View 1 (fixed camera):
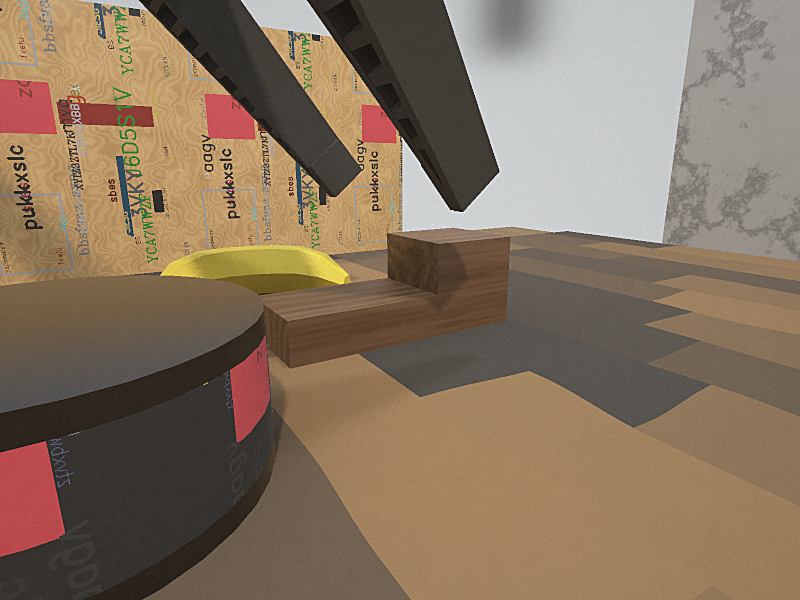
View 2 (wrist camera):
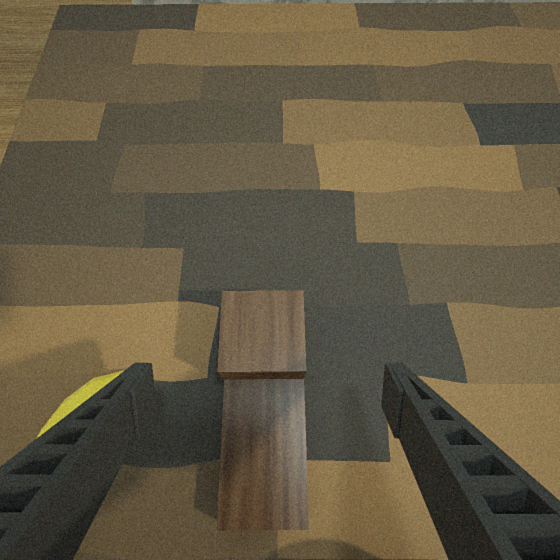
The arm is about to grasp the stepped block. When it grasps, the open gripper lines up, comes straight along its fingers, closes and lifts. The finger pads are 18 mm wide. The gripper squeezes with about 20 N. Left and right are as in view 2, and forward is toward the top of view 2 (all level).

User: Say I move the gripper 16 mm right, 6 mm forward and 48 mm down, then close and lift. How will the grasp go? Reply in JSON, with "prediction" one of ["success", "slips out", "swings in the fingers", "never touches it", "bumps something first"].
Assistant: {"prediction": "success"}
